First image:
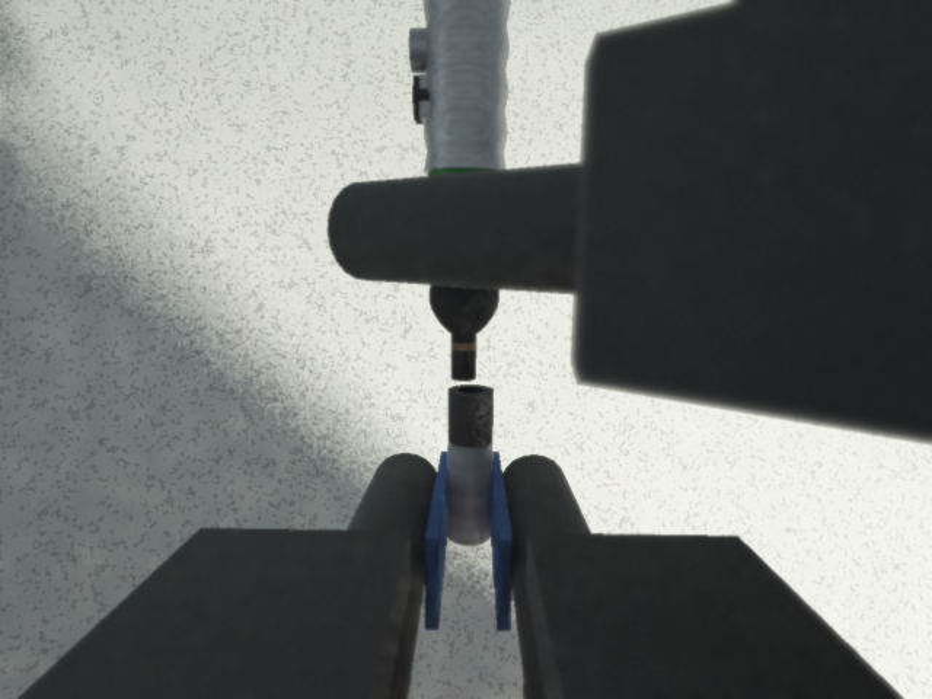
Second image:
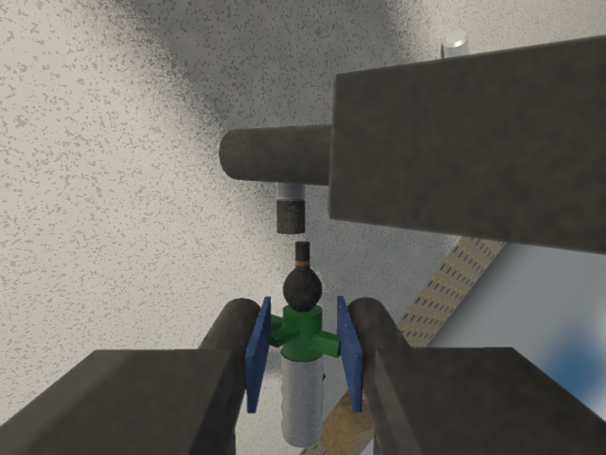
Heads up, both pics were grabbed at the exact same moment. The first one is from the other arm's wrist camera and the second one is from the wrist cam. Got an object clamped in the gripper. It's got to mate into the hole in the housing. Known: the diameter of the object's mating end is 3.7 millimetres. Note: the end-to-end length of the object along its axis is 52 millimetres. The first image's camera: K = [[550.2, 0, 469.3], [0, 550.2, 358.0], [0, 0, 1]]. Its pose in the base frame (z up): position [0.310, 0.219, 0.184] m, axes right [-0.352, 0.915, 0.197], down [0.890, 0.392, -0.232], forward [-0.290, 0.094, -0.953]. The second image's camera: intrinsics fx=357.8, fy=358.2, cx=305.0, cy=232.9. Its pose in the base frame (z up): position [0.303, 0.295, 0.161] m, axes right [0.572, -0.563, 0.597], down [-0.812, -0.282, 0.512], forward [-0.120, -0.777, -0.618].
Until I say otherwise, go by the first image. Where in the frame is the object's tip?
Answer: [463, 378]
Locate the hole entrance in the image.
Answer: [470, 389]
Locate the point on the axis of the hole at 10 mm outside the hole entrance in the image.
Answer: [471, 323]
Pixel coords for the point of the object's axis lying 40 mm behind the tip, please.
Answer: [466, 79]
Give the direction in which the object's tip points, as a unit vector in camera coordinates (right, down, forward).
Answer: [-0.01, 0.98, 0.19]
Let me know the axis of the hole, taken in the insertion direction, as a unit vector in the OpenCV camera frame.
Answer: [-0.01, 0.98, 0.20]
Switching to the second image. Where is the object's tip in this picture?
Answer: [302, 242]
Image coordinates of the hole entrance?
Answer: [291, 232]
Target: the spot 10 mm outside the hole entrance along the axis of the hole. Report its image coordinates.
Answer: [291, 272]
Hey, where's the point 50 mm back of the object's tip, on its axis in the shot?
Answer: [302, 428]
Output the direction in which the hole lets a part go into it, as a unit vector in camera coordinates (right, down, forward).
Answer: [0.00, -0.99, -0.14]
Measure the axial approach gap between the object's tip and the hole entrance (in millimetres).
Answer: 2.4 mm
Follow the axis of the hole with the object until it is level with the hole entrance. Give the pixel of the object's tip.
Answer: [302, 232]
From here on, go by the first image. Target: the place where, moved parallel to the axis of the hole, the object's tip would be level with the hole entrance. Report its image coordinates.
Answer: [463, 394]
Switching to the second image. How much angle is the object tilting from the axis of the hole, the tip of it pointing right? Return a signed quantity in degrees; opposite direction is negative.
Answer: 0.4
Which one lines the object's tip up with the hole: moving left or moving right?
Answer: left
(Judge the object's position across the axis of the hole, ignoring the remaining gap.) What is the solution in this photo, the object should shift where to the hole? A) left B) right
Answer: A
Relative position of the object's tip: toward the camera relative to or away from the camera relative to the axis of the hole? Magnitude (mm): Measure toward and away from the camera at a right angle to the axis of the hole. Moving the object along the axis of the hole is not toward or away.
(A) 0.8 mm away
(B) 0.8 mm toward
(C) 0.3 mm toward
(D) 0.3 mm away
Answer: B
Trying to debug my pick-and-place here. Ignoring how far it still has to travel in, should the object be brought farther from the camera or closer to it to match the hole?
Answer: Farther
